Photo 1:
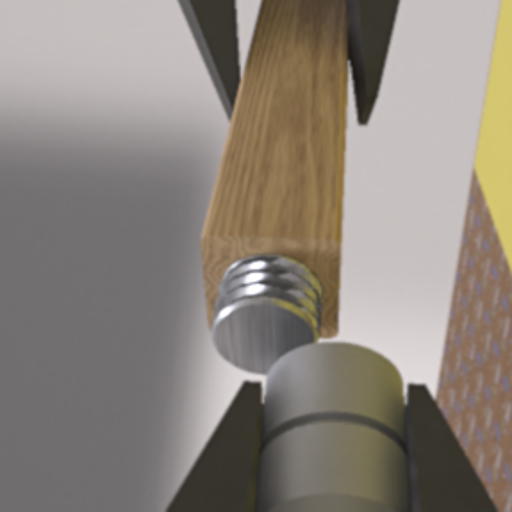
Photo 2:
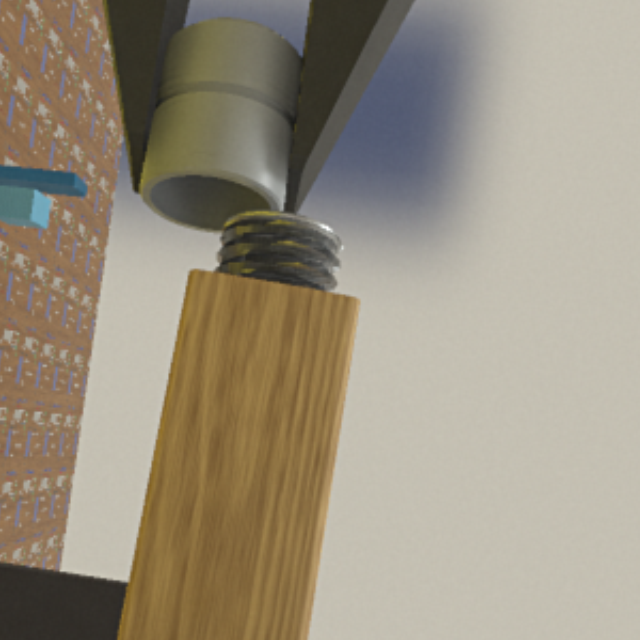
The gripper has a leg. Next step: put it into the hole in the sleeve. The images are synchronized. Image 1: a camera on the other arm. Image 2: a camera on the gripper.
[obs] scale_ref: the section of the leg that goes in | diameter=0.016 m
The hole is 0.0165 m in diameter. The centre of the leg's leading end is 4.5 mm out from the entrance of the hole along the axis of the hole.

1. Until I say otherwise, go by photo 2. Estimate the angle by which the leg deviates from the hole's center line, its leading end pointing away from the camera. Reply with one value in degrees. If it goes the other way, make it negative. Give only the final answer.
-2

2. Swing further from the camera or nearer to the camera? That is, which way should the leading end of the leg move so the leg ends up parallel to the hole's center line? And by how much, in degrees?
Further, 2°

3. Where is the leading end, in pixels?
(282, 233)

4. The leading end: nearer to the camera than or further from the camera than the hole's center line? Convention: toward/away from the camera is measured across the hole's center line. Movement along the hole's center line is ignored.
Nearer

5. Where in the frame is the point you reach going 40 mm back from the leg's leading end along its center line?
(228, 542)

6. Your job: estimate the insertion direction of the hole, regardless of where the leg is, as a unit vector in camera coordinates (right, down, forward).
[0.16, -0.93, 0.32]

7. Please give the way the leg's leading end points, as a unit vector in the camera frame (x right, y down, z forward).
[0.19, -0.94, 0.28]

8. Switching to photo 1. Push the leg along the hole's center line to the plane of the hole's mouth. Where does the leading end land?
(262, 366)

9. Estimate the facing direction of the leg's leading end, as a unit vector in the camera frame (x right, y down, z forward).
[-0.05, 0.52, -0.85]

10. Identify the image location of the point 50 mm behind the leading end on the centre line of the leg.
(291, 139)

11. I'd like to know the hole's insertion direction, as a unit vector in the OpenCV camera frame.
[-0.02, 0.56, -0.83]

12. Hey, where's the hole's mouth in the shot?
(334, 385)

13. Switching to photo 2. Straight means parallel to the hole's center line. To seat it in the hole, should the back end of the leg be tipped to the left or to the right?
right

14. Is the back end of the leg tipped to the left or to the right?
left

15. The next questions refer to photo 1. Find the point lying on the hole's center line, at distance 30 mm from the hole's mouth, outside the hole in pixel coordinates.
(336, 237)

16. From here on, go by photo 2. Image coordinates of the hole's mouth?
(210, 204)

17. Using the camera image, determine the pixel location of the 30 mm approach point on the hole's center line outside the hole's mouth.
(174, 419)

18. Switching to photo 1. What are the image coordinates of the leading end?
(264, 340)

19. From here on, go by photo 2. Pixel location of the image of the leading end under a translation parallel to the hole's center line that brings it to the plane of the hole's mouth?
(287, 202)

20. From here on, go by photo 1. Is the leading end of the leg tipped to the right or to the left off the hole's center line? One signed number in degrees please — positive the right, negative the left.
-2

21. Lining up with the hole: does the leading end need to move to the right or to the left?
Right
